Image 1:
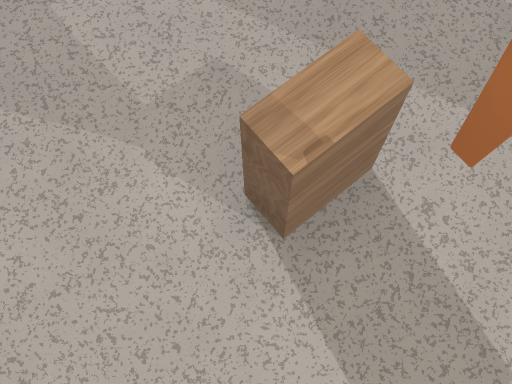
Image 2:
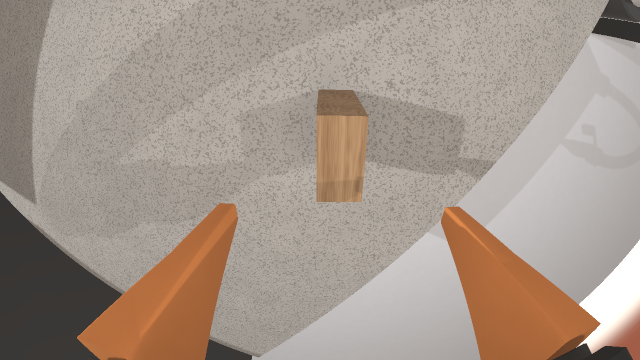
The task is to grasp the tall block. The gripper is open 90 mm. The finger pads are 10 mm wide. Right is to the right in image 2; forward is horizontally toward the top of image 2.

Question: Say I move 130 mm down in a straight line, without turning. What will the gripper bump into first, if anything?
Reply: The table
